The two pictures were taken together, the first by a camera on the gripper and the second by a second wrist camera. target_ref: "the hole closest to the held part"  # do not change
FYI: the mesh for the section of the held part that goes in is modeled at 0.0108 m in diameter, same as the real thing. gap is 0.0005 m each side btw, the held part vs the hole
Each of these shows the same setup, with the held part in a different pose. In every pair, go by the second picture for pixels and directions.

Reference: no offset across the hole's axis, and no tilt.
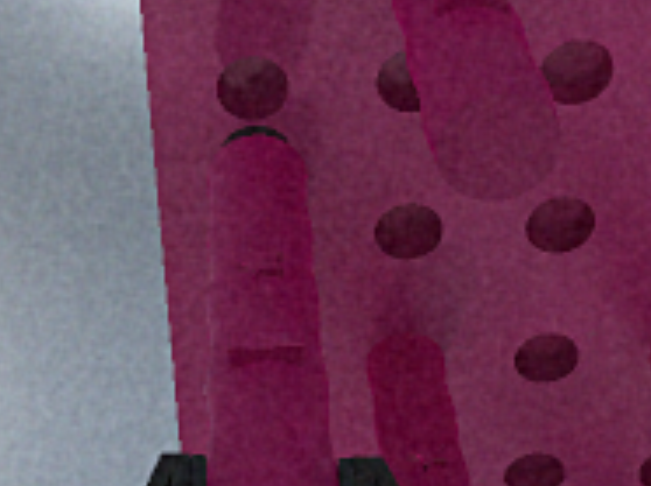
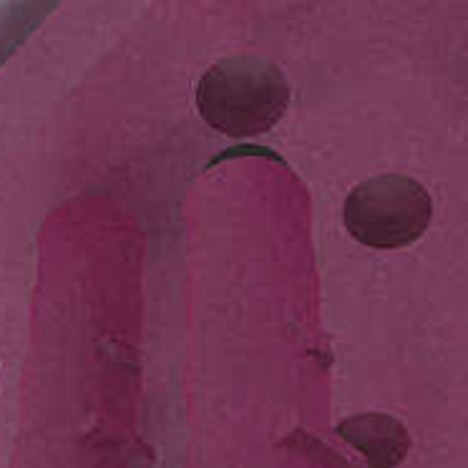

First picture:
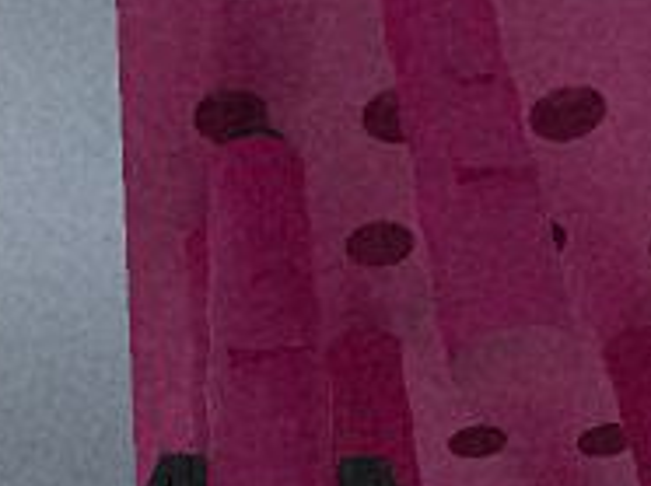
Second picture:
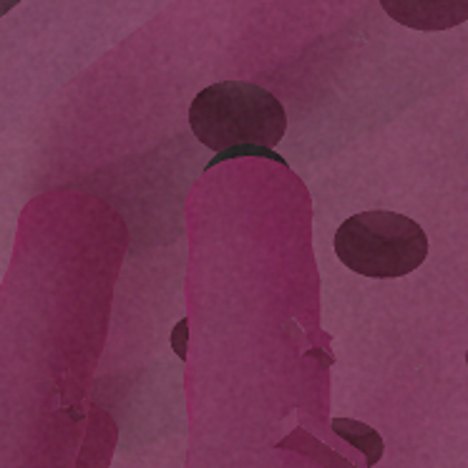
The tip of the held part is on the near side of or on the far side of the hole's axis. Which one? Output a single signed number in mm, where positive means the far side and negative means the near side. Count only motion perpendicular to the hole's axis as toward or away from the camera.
2.4
